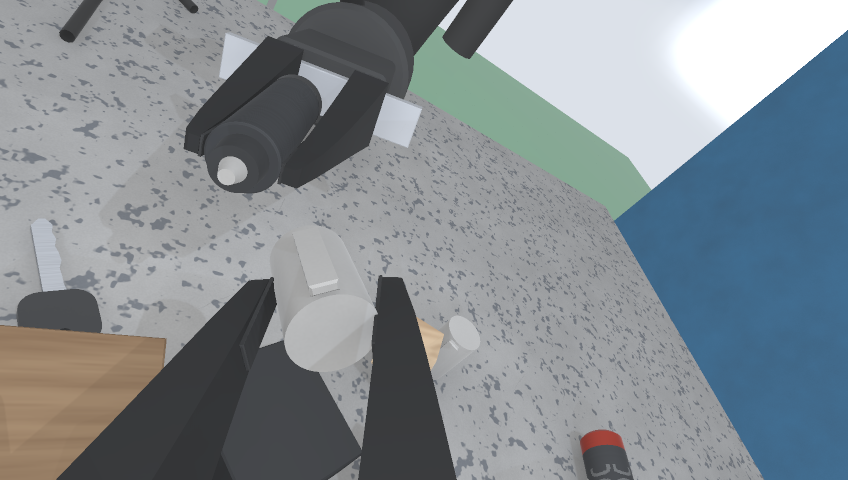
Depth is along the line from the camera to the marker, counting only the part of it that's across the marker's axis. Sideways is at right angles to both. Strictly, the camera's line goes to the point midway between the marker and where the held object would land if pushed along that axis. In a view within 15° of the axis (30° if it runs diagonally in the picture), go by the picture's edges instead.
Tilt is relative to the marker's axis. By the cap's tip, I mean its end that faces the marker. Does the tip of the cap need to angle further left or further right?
Further right
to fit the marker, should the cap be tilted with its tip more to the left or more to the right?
right
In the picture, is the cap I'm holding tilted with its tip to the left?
Yes
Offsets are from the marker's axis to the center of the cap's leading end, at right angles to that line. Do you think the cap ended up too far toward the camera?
No
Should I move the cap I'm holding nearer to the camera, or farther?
I should move it nearer.
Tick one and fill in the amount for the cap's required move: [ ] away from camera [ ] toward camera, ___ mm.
Toward camera, 3 mm
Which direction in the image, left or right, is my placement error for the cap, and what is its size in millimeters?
Right, 27 mm
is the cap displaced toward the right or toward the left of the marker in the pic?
toward the right
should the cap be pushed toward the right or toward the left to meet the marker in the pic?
toward the left
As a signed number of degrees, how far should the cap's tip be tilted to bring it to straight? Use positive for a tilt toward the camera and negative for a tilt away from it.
+12°
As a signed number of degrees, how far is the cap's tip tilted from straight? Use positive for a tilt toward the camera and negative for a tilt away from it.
-12°
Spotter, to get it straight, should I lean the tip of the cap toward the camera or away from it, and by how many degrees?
Toward the camera, 12°
